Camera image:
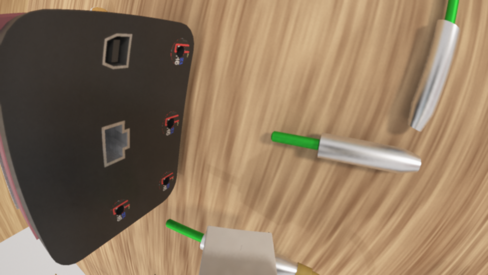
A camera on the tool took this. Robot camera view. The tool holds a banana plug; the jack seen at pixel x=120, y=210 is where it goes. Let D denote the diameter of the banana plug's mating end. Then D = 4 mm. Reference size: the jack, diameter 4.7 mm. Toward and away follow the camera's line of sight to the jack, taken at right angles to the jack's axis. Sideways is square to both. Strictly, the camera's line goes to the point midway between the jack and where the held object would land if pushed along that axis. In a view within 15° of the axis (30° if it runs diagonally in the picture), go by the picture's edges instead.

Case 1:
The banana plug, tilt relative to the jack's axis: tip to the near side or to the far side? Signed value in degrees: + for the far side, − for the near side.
0

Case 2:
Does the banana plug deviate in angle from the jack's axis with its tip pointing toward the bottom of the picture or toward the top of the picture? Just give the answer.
down

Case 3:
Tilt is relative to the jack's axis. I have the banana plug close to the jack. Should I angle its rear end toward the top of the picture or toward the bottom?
Bottom

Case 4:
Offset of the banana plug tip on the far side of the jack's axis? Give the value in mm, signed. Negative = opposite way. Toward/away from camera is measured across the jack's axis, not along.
14.7

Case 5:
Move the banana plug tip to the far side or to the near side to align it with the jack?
near side

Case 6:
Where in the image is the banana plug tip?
[167, 222]

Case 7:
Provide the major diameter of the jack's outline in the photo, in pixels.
11

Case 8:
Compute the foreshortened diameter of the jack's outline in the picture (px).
7

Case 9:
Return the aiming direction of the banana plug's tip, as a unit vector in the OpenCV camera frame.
[-0.94, -0.26, 0.24]

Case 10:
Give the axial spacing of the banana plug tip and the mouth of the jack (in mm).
12.9

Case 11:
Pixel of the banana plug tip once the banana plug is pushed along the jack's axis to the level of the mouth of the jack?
[146, 207]
